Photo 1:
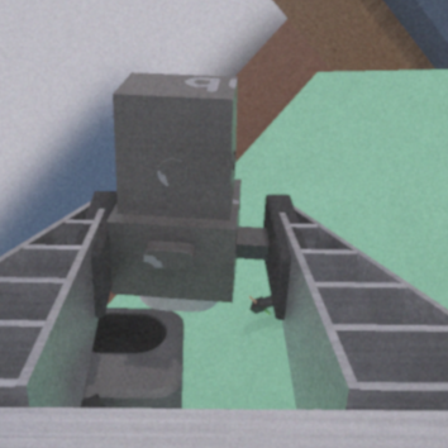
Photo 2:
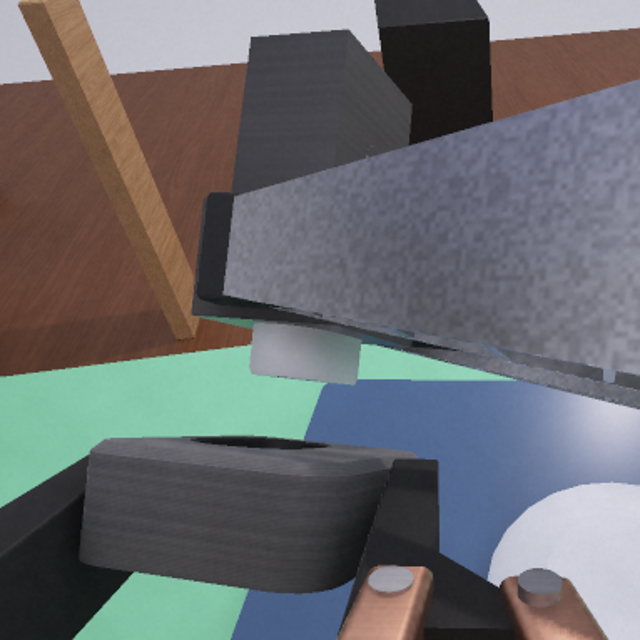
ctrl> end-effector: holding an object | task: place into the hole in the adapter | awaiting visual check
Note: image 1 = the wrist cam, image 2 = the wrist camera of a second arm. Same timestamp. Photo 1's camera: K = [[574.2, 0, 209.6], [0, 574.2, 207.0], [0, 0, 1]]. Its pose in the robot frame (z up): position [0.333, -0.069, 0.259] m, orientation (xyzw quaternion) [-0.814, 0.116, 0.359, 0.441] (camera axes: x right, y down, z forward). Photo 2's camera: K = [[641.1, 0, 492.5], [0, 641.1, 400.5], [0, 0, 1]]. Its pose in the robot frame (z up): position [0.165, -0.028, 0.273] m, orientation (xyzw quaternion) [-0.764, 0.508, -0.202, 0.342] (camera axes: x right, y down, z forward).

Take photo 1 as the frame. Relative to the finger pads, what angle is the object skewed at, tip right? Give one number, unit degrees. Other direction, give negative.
+1
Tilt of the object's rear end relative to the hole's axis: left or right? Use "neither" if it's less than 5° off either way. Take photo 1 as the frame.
neither
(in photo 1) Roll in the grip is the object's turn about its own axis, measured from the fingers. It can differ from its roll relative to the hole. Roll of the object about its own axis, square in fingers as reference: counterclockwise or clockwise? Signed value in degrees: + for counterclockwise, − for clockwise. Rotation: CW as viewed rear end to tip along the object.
-6
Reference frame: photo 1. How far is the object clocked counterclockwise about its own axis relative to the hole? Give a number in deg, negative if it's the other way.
-6
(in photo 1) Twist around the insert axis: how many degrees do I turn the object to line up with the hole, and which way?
6°, counterclockwise
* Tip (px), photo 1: [180, 294]
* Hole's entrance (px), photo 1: [121, 332]
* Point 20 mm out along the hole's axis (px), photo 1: [118, 273]
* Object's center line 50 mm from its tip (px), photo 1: [178, 127]
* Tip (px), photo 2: [305, 379]
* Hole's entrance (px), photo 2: [265, 442]
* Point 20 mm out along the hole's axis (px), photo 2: [276, 325]
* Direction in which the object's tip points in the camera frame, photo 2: [-0.10, 0.99, -0.01]
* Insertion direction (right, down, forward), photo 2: [-0.09, 1.00, -0.02]
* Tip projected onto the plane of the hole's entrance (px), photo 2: [299, 439]
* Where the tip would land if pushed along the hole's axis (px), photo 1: [179, 328]
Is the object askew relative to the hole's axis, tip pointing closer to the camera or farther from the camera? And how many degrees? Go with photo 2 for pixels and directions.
Farther, 1°
